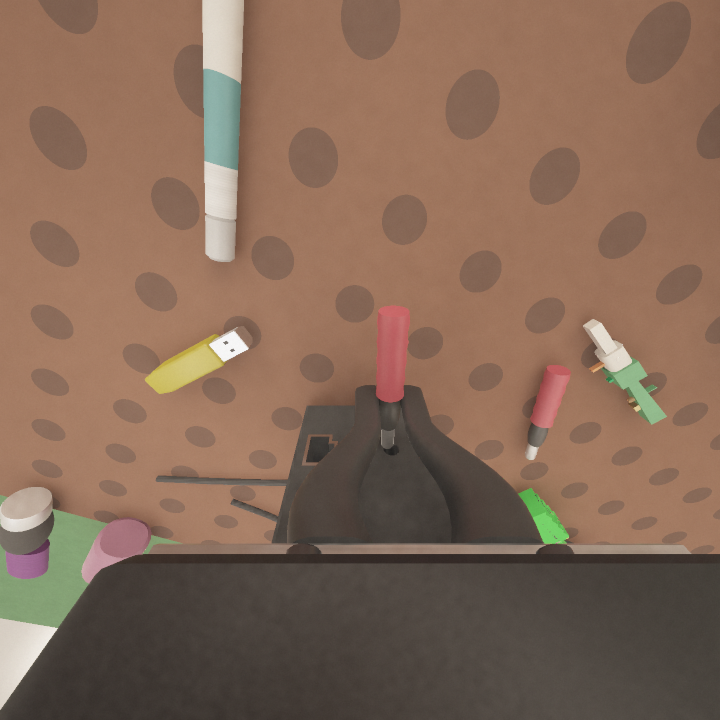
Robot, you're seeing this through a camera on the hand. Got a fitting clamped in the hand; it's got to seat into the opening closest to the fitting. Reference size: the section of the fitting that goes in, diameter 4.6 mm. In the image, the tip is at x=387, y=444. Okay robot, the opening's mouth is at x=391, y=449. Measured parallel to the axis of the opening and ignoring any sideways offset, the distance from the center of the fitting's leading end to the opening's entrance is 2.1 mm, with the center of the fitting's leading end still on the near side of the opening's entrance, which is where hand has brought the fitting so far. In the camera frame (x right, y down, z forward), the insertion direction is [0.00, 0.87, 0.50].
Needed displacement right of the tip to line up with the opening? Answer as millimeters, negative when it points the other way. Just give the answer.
1.6

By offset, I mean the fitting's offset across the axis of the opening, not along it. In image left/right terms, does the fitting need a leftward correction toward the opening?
No

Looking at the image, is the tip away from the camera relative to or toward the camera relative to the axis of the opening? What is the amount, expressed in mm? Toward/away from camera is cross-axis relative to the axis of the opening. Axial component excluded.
Toward, 0.2 mm

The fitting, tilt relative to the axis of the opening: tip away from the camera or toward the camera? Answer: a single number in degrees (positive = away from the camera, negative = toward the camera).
2
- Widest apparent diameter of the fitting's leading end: 10 px
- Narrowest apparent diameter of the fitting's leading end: 8 px
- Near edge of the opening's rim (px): x=391, y=454
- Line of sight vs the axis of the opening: 43 degrees
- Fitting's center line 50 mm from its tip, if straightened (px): x=396, y=311
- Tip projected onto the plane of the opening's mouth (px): x=386, y=449
